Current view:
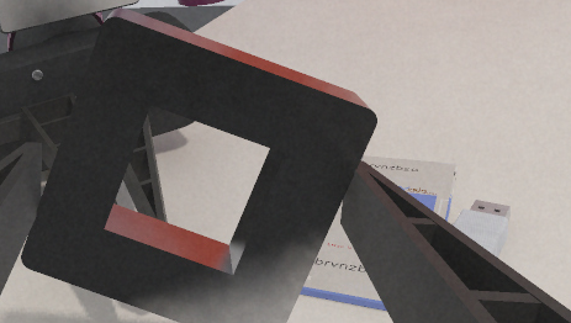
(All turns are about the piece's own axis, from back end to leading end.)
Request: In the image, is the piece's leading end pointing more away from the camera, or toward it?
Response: away
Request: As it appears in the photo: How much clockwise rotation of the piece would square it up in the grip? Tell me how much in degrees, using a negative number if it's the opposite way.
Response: -17
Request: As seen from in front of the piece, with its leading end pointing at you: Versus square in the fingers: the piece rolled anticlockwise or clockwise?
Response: anticlockwise
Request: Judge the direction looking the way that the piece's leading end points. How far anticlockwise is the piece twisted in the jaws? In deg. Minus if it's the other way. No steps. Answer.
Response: -17
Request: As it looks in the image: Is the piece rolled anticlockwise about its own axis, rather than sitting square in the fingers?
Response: no
